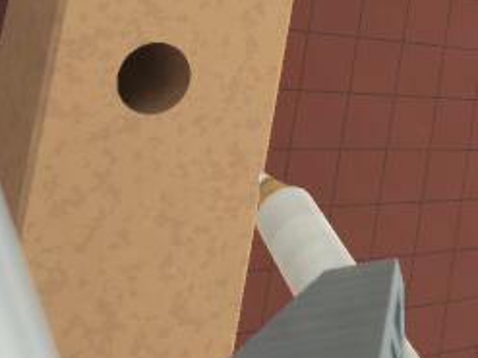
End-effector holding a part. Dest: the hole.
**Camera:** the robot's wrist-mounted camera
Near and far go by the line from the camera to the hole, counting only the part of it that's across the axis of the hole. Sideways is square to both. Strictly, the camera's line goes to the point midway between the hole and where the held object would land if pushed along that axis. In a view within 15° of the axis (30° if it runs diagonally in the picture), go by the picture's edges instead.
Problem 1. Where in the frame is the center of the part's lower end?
[261, 175]
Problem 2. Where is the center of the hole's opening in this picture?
[154, 78]
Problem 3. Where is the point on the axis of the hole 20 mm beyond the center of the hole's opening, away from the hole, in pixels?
[210, 101]
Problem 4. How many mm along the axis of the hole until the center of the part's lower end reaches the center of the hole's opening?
18 mm
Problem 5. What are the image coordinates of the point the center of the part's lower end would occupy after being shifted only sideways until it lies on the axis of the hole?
[204, 99]
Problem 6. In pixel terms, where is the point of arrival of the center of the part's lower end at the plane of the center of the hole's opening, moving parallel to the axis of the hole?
[208, 147]
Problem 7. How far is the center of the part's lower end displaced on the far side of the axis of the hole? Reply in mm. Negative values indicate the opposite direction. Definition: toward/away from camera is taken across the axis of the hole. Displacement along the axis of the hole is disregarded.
13
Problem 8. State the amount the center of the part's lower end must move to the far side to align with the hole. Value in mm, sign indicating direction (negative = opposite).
-13
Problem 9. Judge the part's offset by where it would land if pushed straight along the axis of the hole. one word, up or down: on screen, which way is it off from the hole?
down
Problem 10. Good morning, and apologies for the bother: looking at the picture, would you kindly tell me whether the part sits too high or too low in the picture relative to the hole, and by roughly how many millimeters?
Too low, by 6 mm
